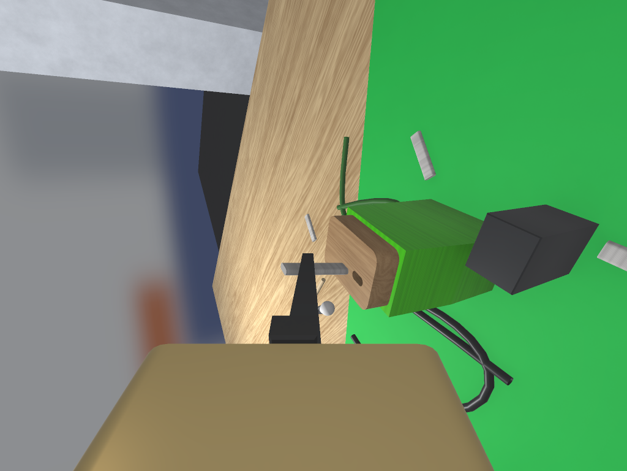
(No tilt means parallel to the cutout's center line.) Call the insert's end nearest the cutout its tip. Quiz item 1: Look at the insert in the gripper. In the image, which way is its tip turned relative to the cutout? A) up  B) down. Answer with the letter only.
B
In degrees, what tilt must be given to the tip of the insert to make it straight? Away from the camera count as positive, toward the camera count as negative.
-3°
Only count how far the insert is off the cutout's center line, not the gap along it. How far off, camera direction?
10.8 mm too far from the camera.
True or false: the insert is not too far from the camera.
False
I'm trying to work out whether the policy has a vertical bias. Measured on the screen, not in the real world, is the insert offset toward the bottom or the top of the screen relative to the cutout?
Top
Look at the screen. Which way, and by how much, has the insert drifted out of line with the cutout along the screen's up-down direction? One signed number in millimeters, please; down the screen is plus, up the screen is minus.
-7.0 mm
